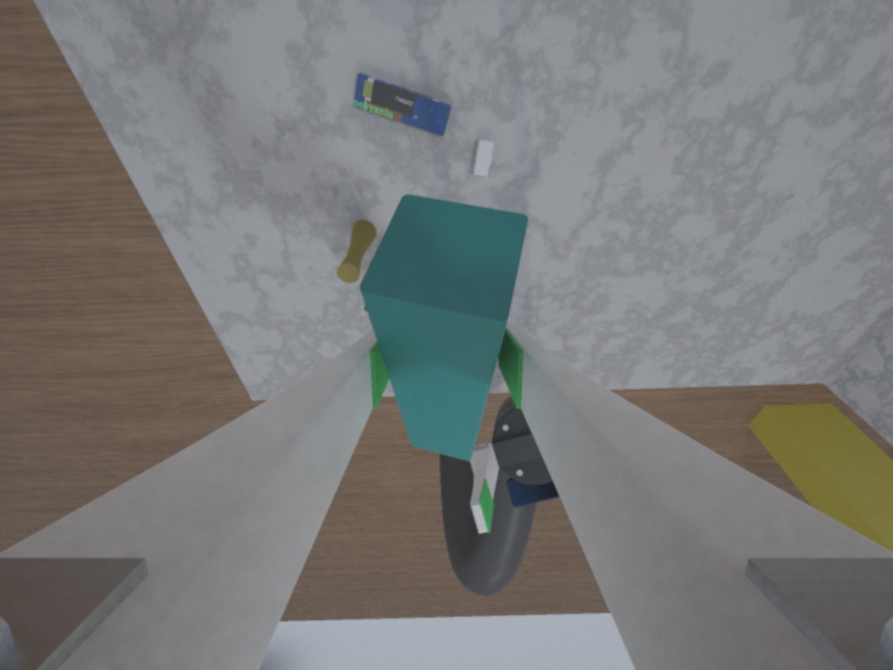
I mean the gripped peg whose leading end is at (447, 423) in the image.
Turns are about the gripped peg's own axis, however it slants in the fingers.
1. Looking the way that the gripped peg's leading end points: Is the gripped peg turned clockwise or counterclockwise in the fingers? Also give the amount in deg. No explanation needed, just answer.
Clockwise, 14°
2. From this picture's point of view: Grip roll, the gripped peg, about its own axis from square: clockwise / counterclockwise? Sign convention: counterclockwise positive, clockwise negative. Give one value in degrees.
-14
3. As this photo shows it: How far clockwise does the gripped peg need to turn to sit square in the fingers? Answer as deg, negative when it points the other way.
-14
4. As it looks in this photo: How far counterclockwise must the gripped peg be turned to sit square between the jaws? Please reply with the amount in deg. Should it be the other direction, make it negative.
14
